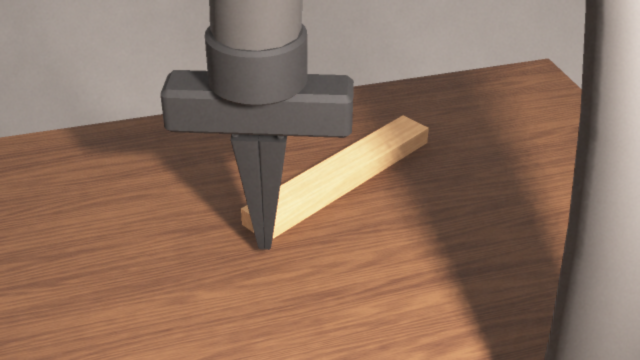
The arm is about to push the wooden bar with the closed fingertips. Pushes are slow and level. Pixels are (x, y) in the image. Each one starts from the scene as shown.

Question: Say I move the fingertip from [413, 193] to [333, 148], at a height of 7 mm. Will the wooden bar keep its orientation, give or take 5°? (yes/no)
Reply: no

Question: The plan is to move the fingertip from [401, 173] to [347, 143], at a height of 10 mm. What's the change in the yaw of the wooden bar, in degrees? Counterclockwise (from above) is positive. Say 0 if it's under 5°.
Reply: 25

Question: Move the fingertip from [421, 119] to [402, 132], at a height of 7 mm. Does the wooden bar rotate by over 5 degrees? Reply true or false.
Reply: false

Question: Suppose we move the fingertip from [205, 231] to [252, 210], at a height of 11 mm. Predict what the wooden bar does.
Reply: It slides along with almost no turn.

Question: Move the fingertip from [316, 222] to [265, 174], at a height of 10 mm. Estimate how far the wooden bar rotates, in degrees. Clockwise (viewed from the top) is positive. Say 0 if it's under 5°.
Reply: 30

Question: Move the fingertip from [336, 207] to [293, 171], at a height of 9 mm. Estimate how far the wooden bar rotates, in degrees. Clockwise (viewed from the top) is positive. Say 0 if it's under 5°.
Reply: 26

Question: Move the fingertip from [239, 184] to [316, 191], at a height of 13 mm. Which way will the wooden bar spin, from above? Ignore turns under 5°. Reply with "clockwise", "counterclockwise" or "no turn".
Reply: counterclockwise

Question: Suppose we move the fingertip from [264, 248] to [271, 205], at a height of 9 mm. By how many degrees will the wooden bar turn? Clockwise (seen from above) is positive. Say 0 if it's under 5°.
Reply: 10

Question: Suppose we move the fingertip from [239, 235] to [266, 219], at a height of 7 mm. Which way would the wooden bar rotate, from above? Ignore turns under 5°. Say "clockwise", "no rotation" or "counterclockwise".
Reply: no rotation
